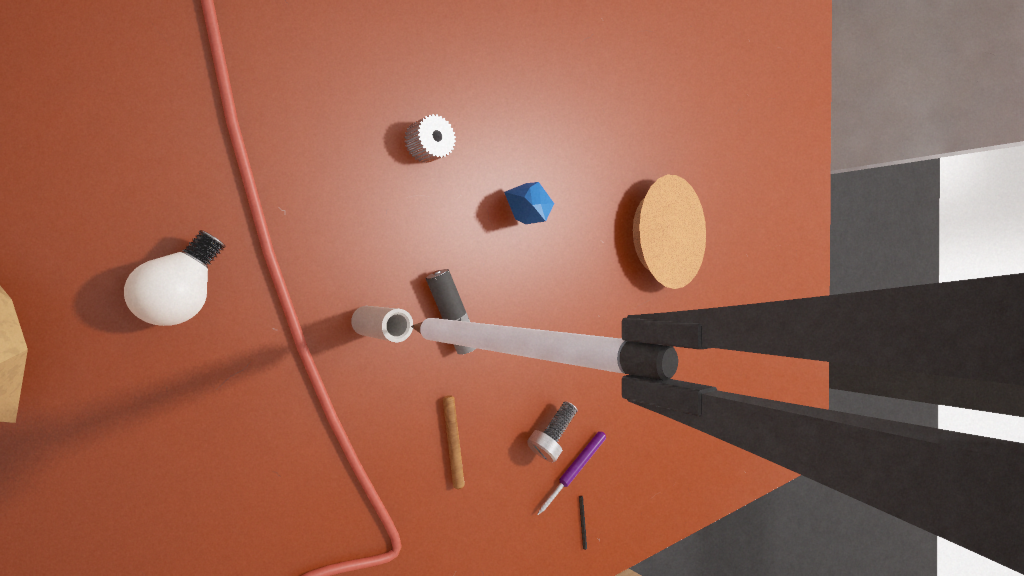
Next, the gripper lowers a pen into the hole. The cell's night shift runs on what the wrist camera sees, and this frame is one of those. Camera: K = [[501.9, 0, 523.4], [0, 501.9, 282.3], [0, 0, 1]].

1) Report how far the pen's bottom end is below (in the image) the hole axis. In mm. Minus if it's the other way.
-0.6
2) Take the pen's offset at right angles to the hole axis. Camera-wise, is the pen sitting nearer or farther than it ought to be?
farther
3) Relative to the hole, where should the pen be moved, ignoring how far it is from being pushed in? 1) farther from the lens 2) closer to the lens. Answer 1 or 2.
2
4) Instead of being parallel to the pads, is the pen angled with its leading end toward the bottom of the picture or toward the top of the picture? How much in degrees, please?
0°
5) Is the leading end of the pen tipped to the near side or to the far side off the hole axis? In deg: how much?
2° to the near side
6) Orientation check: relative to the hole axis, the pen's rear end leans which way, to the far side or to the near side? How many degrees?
2° to the far side
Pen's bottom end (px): x=412, y=326
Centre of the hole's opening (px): x=397, y=325
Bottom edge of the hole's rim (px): x=395, y=336
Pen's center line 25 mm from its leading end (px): x=441, y=330
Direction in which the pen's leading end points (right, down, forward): [-0.67, -0.01, 0.75]
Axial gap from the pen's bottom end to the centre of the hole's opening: 9.7 mm
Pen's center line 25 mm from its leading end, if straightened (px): x=439, y=330
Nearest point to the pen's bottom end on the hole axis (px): x=407, y=326
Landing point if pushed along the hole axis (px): x=402, y=324
